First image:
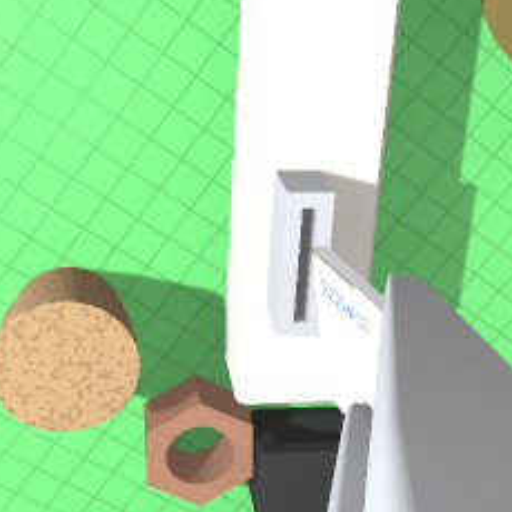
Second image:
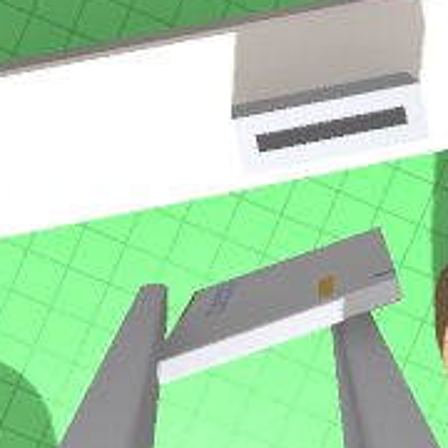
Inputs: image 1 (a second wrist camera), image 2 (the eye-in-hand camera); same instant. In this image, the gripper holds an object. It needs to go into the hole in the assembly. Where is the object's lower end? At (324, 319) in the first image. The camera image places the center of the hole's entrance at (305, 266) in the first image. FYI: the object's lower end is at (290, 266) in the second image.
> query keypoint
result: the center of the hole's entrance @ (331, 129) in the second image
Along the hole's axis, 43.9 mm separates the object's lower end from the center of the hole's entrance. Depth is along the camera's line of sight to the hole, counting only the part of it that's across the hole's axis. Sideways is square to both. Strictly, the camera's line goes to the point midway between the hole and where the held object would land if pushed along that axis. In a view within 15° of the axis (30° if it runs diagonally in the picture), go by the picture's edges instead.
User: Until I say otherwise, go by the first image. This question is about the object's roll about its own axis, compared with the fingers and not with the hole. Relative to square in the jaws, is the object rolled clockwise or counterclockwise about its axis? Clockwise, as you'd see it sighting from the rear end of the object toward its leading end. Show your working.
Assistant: Across its leading end, its midline runs from (318, 320) to (331, 317)
Square in the fingers, that would run from (318, 318) to (331, 319)
So it's rolled about 20° counterclockwise
Answer: counterclockwise

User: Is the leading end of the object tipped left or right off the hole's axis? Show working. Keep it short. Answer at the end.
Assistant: Leading end at (324, 319)
10 mm back along its center line: (350, 346)
If it were straight, that would be at (340, 351)
The difference has a component of 11.5 px right
At about 7.04 px/mm, that's 11.5 / 7.04 = 1.6 mm
Its rear end leans asin(1.6 / 10) = 9° that way, so its leading end points left
Answer: left

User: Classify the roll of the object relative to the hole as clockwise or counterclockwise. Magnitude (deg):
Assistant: 9° counterclockwise

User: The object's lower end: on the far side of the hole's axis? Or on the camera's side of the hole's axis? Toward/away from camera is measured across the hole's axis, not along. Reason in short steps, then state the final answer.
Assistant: The first image: leading end at (324, 319), hole at (305, 266)
The second image: leading end at (290, 266), hole at (331, 129)
Let g be the gap along the axis, d the offset away from the first image's camera, and s the offset to the right in the first image
s ≈ -0.8 mm
In the first image it looks 8.5 mm out along the axis: 0.45 g + 0.89 d = 8.5
In the second image it looks -12.5 mm across the axis (right is positive): 0.99 d - 0.17 s = -12.5
Solving: g = 44.1 mm, d = -12.8 mm
Answer: camera's side
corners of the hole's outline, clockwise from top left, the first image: (302, 208), (317, 208), (307, 322), (293, 322)
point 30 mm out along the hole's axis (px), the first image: (340, 338)
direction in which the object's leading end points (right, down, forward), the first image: [-0.31, -0.29, 0.91]
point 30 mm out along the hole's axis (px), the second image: (354, 170)
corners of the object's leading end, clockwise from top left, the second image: (195, 290), (379, 225), (385, 242), (201, 307)
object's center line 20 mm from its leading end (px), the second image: (283, 302)
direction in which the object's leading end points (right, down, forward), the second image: [0.08, 0.09, 0.99]
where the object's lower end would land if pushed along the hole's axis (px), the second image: (273, 181)
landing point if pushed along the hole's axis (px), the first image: (275, 215)

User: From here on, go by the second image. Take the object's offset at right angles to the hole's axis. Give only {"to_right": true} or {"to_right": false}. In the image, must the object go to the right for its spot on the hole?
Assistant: {"to_right": true}

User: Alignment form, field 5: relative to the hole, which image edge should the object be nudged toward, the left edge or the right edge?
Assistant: Right edge

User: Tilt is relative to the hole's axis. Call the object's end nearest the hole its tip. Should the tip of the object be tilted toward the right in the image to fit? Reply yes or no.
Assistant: no

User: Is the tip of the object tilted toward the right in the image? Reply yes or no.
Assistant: yes
